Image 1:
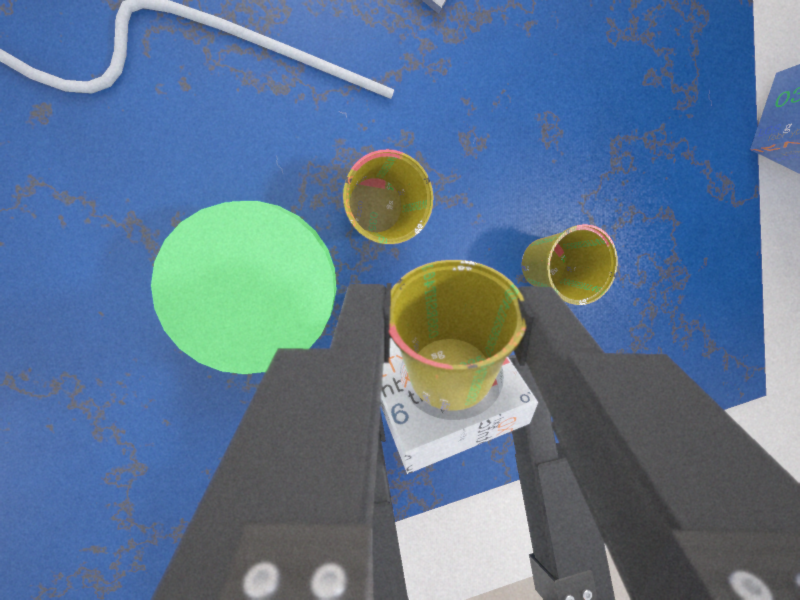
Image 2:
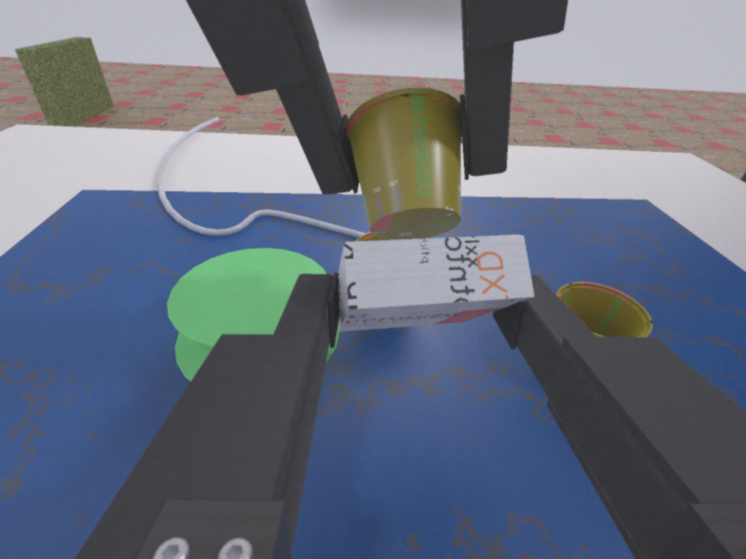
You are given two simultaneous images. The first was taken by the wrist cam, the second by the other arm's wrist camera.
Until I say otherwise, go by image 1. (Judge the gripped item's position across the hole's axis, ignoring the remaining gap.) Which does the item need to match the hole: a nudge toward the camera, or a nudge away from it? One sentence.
It needs a nudge away from the camera.
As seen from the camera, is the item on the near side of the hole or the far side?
near
